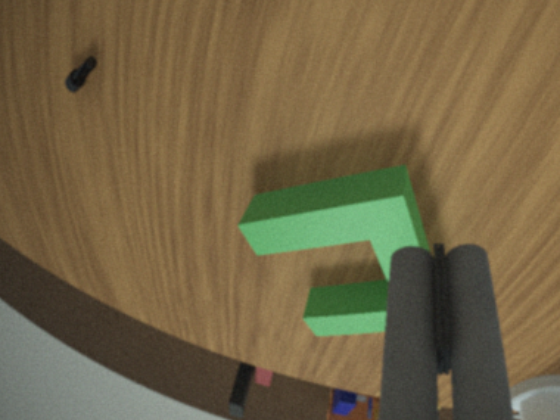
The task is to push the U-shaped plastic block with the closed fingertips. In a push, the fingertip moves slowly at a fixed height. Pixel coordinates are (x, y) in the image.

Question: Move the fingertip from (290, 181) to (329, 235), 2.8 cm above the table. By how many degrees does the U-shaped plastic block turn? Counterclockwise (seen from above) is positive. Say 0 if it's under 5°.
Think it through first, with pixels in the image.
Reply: In the image, it goes mostly down.
The center of mass is at (365, 264). Projected to the push's height, it's at (363, 276).
The push's line passes through the center of mass.
Pushing down, through the center of mass, slides it with almost no turn.
Answer: 0
